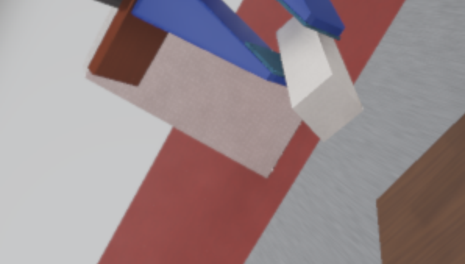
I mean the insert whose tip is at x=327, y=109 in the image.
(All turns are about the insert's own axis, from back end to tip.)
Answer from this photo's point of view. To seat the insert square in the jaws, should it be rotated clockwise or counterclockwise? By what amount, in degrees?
counterclockwise, 15.5°
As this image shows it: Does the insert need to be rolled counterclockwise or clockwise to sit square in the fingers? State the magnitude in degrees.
counterclockwise, 15.5°
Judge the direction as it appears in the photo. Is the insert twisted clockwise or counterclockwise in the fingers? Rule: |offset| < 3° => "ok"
clockwise
